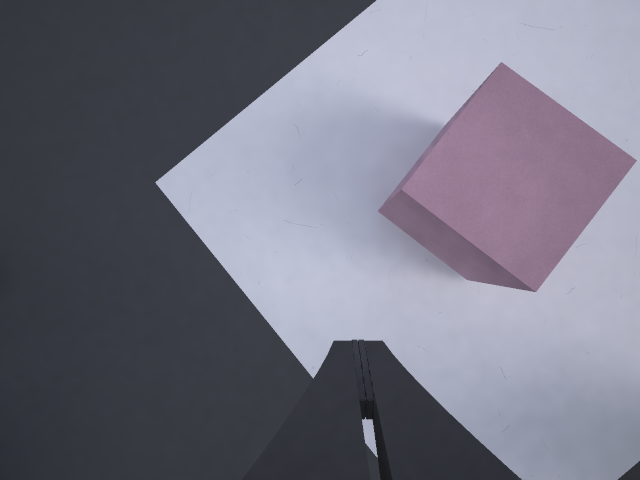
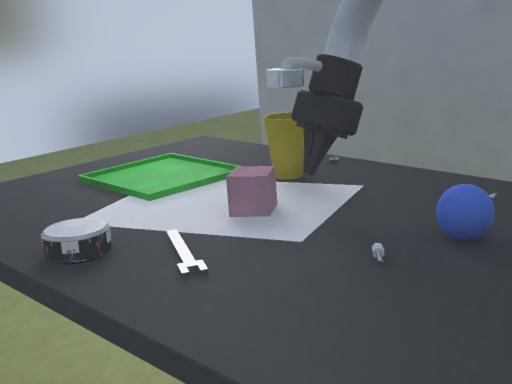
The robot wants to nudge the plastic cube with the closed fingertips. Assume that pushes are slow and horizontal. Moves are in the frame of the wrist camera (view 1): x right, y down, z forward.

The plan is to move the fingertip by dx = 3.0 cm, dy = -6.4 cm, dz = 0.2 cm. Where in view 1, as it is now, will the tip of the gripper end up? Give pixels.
(437, 170)

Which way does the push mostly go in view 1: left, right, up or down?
up

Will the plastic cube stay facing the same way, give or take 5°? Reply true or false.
false
